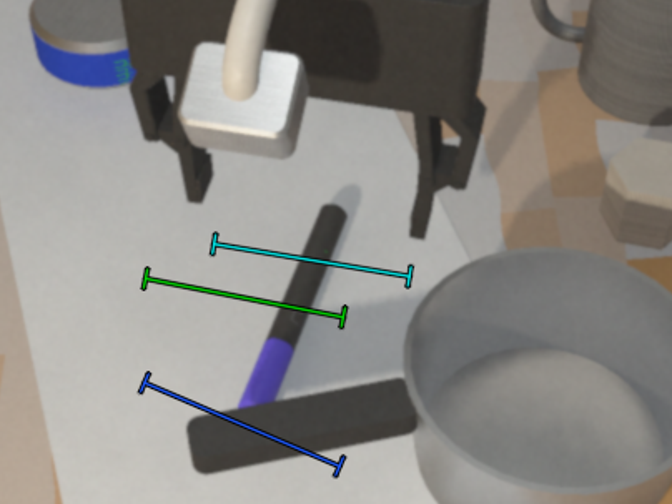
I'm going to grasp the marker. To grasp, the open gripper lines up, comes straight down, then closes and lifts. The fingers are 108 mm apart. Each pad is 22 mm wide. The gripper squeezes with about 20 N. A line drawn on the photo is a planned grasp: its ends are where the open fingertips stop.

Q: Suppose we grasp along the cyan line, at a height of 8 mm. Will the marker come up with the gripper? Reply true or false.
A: true
